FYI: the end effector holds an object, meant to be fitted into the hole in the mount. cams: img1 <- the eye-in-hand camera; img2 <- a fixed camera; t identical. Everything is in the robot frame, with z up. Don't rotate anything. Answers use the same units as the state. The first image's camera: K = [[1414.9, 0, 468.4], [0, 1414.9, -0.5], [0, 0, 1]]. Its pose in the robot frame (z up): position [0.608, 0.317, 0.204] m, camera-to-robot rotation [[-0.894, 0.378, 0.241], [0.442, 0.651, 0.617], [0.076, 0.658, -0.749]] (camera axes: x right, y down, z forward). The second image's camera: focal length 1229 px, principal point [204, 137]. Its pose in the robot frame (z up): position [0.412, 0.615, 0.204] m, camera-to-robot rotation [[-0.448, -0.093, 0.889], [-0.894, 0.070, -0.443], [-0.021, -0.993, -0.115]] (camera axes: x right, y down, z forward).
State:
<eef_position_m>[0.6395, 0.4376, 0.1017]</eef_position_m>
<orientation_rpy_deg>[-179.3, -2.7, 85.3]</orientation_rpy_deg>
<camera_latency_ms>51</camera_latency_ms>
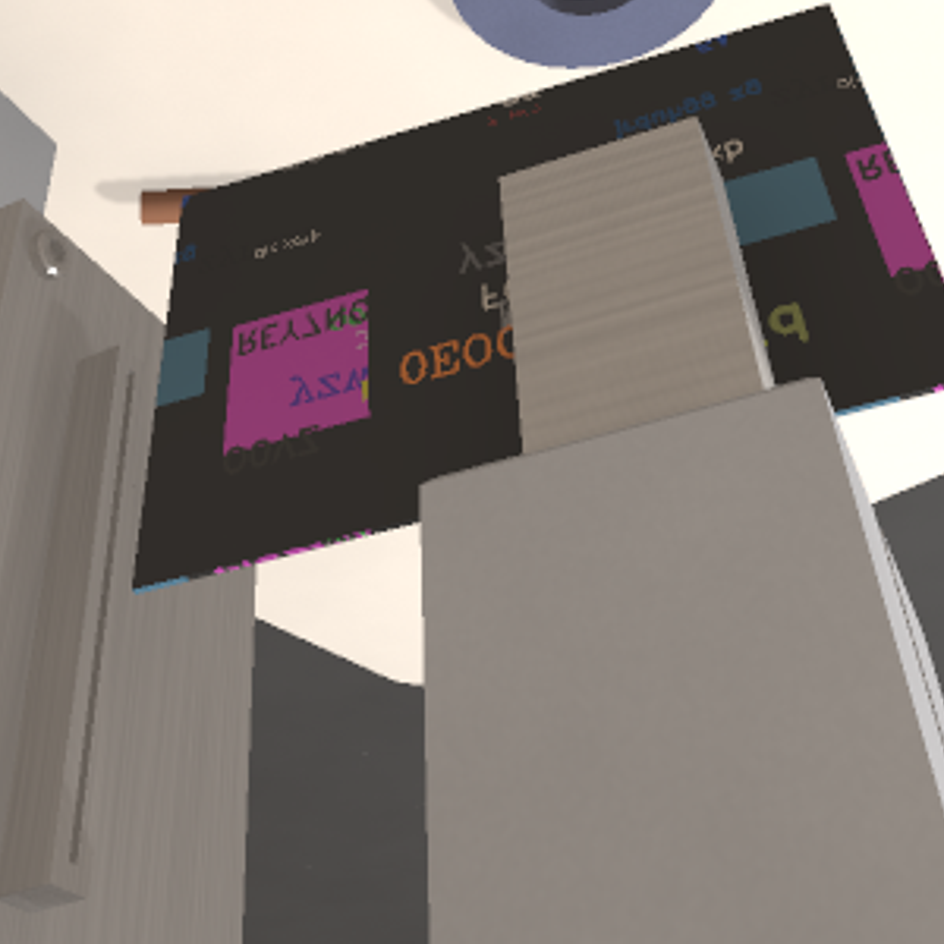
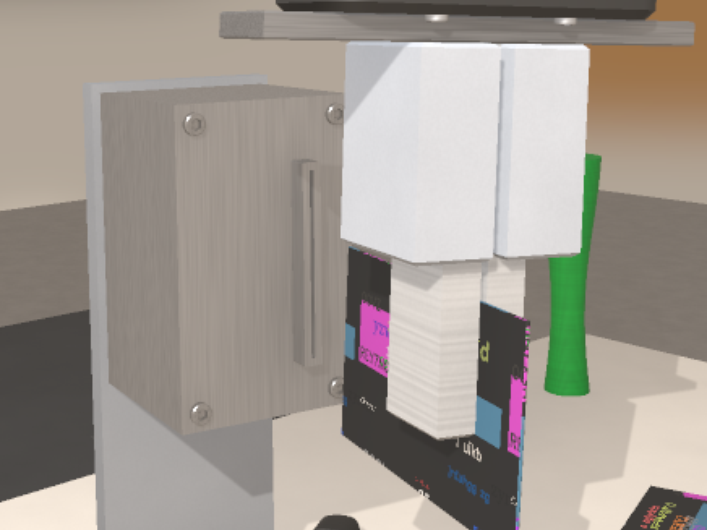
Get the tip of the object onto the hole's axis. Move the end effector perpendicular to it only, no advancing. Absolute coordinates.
[0.6395, 0.4430, 0.1225]
